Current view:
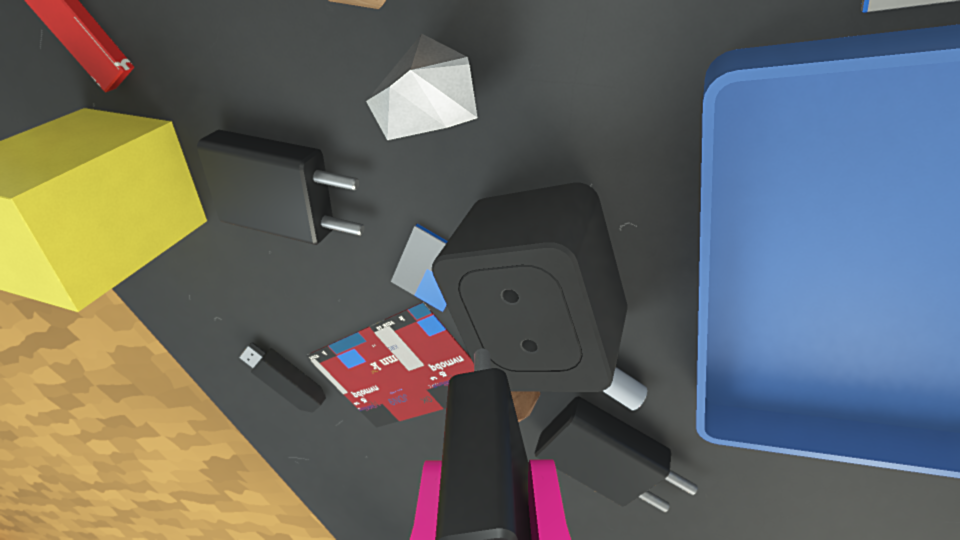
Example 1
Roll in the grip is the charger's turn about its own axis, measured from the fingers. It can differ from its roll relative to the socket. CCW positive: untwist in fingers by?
-11°

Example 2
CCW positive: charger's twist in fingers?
+11°

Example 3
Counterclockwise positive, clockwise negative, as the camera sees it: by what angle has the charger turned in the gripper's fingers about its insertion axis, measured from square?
11°

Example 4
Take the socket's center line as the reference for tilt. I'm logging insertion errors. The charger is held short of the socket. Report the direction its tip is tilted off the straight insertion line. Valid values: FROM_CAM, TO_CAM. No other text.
FROM_CAM

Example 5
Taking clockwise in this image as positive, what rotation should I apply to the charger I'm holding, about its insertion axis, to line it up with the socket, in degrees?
-7°

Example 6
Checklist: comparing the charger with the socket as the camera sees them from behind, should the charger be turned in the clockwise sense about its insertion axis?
No

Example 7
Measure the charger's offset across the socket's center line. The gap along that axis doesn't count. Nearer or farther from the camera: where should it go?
nearer

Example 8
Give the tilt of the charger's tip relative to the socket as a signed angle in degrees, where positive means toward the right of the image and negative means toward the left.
-16°

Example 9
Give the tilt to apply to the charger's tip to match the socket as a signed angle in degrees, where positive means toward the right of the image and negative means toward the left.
+16°

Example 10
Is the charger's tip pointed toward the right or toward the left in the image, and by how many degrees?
Toward the left, 16°

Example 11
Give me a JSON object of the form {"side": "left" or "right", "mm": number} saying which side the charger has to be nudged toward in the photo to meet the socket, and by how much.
{"side": "right", "mm": 1}
